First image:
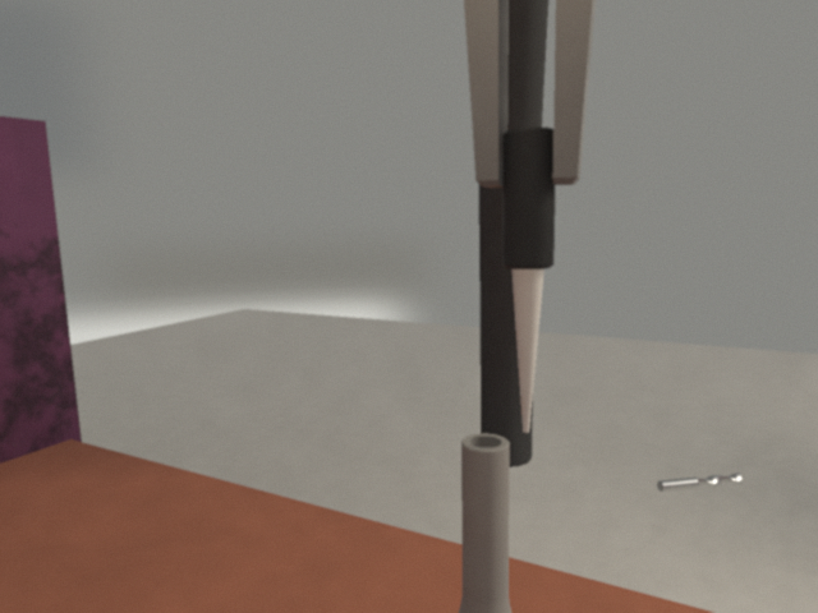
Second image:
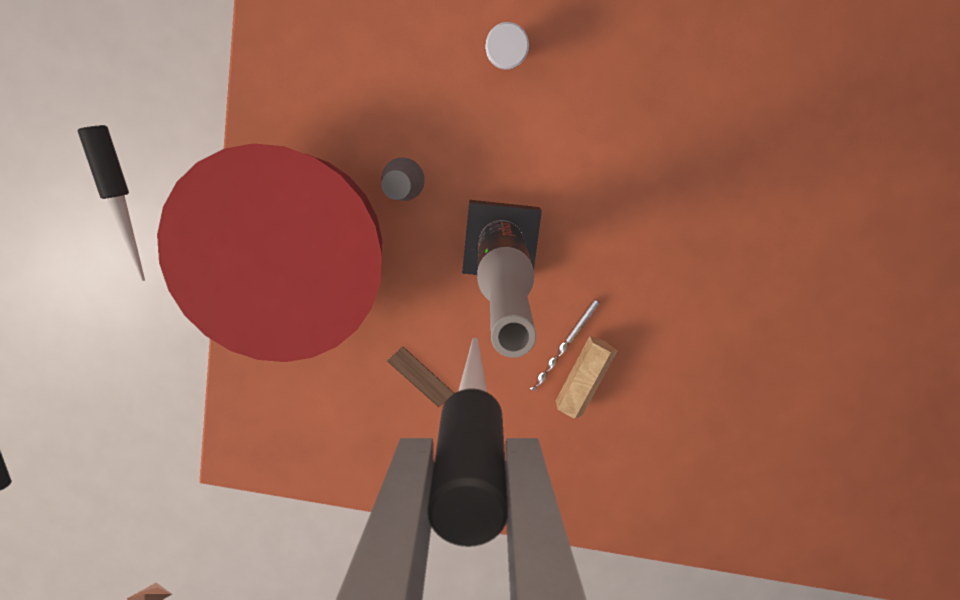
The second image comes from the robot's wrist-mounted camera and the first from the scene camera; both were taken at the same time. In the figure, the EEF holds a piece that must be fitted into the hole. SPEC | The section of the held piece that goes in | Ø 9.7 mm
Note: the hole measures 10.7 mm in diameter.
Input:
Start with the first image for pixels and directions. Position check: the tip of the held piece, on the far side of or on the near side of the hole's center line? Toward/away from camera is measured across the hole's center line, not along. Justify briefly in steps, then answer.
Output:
The first image: tip at [526, 431], hole at [485, 441]
The second image: tip at [475, 340], hole at [513, 337]
Let g be the gap along the axis, d the offset away from the first image's camera, and s the offset to the right in the first image
s ≈ 12.9 mm
In the first image it looks 3.5 mm out along the axis: 0.93 g + 0.36 d - 0.01 s = 3.5
In the second image it looks -0.5 mm out along the axis: 0.36 g + 0.93 d + 0.02 s = -0.5
Solving: g = 5.0 mm, d = -2.7 mm
So: Near side
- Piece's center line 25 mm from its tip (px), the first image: [526, 354]
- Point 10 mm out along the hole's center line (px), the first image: [485, 412]
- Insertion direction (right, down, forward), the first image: [0.02, 0.99, 0.16]
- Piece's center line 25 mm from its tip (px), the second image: [473, 370]
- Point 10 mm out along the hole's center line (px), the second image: [515, 347]
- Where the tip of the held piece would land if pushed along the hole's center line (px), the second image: [475, 335]
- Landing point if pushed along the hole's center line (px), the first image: [525, 446]
